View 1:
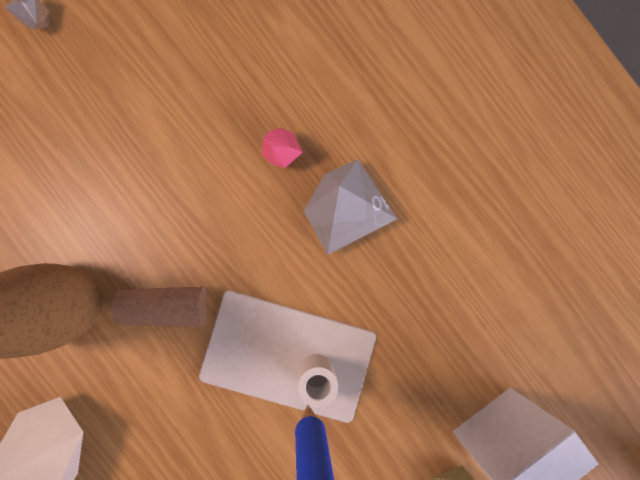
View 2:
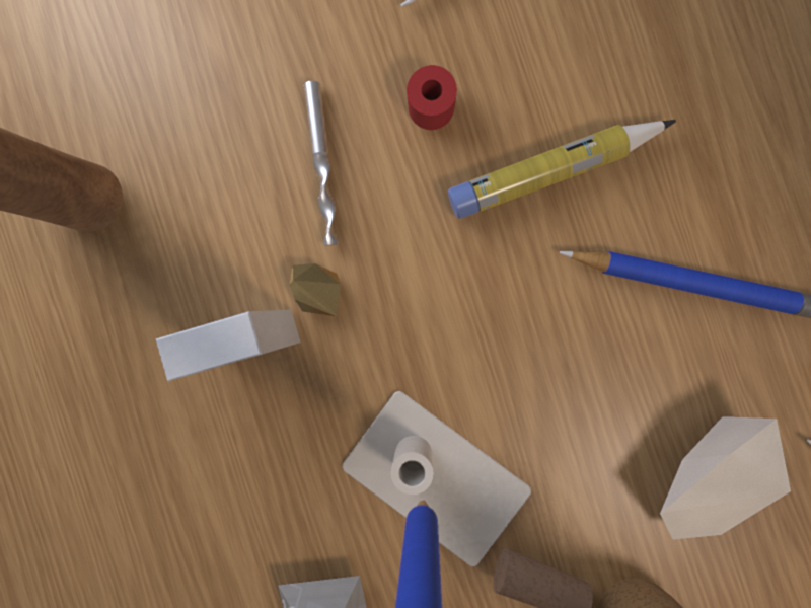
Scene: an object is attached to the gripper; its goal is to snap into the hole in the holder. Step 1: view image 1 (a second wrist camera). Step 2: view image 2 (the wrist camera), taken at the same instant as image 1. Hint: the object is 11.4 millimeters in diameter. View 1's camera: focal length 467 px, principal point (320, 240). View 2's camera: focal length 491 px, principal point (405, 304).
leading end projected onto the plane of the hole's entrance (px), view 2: (423, 477)
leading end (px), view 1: (307, 405)
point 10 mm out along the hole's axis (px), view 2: (411, 481)
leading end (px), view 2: (422, 499)
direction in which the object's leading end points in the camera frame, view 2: [0.05, 0.07, 1.00]
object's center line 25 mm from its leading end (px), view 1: (310, 432)
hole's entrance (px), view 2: (412, 473)
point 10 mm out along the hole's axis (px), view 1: (319, 394)

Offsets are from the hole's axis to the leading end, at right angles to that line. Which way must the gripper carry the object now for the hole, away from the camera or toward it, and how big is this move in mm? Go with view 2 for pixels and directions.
Toward the camera, 1.4 mm.

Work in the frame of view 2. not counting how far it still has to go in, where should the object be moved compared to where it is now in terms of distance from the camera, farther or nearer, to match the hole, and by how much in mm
nearer, 1.4 mm
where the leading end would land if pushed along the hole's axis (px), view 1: (306, 387)
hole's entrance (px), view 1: (318, 387)
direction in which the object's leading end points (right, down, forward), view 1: [-0.07, -0.05, 1.00]

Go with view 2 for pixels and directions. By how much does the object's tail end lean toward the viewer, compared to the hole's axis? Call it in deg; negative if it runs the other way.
4
